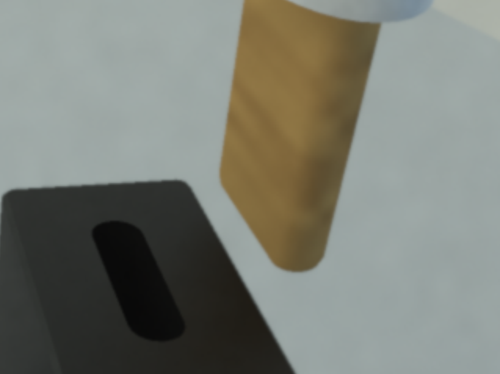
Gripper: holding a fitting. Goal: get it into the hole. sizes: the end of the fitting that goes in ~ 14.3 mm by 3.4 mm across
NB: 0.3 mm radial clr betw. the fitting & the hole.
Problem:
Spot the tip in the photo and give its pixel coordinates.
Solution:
(267, 218)

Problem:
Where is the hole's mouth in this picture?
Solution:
(135, 276)

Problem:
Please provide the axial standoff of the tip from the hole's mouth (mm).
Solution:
2.3

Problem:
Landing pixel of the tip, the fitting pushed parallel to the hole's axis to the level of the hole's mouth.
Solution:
(259, 244)

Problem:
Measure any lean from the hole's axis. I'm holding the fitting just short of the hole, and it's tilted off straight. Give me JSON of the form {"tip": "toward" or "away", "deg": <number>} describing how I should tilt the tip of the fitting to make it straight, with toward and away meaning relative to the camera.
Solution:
{"tip": "toward", "deg": 2.0}

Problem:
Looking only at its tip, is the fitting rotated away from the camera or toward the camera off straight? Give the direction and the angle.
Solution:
Away from the camera, 2.0°

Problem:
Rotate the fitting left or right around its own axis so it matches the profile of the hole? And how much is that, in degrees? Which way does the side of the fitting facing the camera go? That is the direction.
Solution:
1.3 degrees left

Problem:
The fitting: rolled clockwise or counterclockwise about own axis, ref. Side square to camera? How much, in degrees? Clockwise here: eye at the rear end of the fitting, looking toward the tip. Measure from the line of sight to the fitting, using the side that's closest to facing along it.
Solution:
26.4 degrees counterclockwise

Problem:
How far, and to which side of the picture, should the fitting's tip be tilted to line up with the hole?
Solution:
5.0° to the left

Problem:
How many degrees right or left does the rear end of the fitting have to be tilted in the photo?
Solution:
5.0° right.

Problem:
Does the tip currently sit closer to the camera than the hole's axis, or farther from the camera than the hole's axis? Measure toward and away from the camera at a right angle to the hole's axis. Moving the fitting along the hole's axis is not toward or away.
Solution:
Farther

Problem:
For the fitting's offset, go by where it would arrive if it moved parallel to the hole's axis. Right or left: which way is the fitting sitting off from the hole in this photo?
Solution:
right

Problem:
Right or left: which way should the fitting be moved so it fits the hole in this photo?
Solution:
left
